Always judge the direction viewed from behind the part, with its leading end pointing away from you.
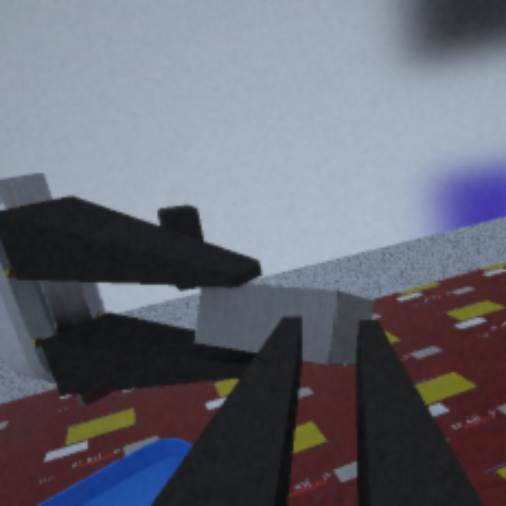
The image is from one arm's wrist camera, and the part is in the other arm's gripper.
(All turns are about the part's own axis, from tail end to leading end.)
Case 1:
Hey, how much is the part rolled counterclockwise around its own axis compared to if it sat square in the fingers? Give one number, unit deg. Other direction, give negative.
+26.8

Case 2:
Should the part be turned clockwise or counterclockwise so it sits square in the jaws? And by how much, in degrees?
clockwise, 26.8°
